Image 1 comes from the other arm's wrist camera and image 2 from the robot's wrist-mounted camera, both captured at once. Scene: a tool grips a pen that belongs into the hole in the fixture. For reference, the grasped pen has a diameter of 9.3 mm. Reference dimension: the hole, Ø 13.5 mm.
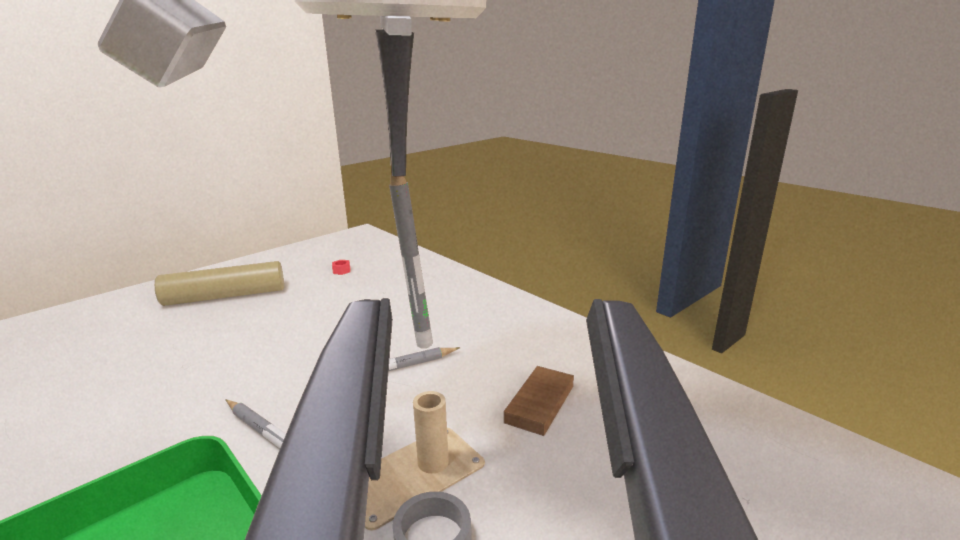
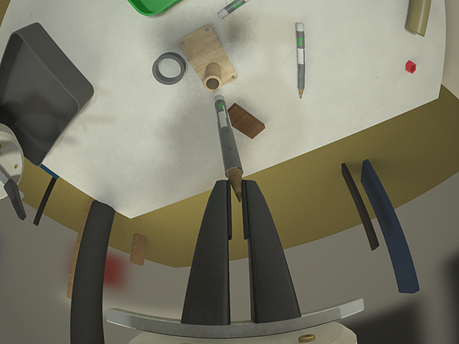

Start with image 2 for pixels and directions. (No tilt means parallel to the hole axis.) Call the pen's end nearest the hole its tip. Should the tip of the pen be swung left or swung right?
It should be swung right.
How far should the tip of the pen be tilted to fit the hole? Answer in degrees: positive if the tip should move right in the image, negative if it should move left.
+4°
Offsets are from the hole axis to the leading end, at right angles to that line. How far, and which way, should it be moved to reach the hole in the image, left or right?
6 mm left
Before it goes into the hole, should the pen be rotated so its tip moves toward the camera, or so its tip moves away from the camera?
It should be rotated so its tip moves toward the camera.
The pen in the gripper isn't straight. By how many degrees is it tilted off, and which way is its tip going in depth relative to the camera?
5°, tip away from the camera
